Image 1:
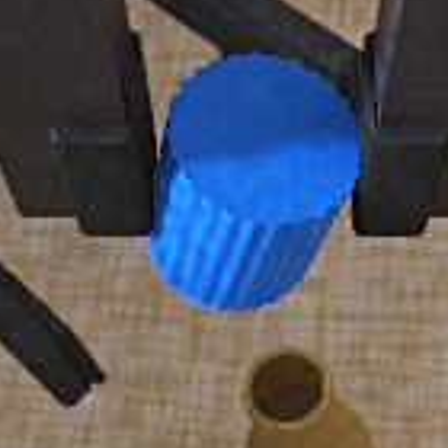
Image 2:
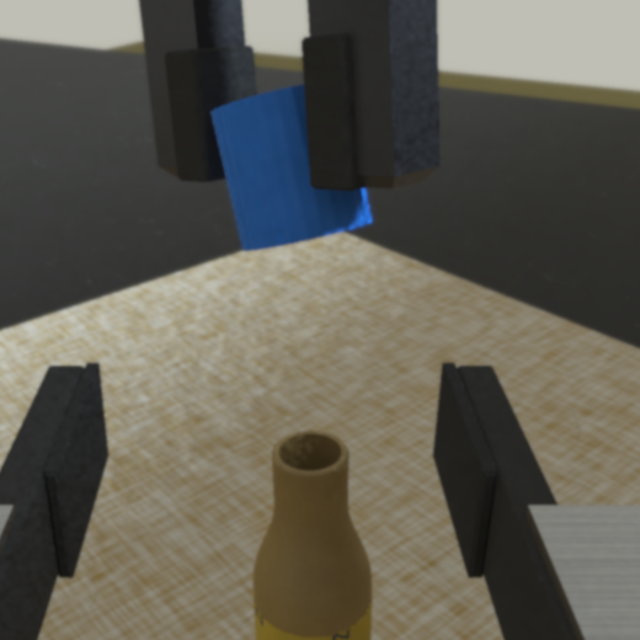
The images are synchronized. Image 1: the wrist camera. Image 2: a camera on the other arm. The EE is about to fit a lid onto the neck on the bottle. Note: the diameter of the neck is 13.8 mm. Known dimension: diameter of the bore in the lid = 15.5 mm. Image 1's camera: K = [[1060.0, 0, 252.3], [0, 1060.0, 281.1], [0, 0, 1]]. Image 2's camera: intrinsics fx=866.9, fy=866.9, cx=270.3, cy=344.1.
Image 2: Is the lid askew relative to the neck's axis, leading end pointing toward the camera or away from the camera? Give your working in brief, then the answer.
If it were straight, the lid would be seen about 68° from end-on
It's seen about 86° from end-on
Its top leans 86 - 68 = 18° away from the camera, so its leading end points toward the camera
Answer: Toward
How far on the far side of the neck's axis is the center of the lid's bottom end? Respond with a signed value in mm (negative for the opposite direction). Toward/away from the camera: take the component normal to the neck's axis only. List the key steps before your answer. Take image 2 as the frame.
Image 2: leading end at (307, 235), neck at (310, 451)
Image 1: leading end at (229, 233), neck at (286, 387)
Let g be the gap along the axis, d the offset away from image 2's camera, and s the offset to the right in image 2
s ≈ 0.1 mm
In image 2 it looks 33.0 mm out along the axis: 0.81 g + 0.58 d = 33.0
In image 1 it looks 19.3 mm out along the axis: 0.43 g - 0.8 d - 0.42 s = 19.3
Solving: g = 41.9 mm, d = -1.6 mm
Answer: -1.6
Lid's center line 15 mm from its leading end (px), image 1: (254, 167)
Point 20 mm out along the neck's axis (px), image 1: (266, 326)
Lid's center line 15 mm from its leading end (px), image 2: (285, 138)
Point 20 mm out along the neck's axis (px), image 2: (308, 354)
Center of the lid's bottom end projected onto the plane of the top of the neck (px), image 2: (310, 456)
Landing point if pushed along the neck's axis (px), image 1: (279, 381)
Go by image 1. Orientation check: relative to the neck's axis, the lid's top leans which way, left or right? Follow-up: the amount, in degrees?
18° right
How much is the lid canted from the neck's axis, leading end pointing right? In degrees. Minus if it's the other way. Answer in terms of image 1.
-18
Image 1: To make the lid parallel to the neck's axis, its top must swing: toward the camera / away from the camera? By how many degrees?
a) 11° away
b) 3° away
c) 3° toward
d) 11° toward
a
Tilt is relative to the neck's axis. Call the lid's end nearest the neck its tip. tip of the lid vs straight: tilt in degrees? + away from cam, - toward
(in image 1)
+11°
